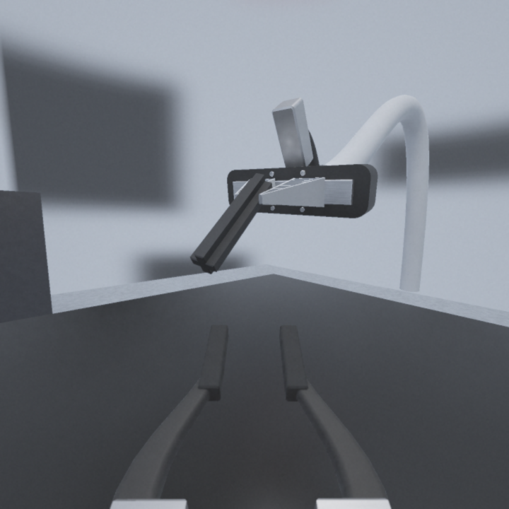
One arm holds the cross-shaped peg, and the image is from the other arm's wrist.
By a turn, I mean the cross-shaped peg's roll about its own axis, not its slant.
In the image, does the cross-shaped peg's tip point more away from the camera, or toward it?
toward
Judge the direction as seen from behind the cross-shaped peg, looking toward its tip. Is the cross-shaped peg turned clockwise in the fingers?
no
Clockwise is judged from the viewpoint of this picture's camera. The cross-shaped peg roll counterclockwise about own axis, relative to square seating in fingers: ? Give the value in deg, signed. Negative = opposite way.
-13
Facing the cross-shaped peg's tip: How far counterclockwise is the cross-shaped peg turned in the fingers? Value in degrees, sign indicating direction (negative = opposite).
-13
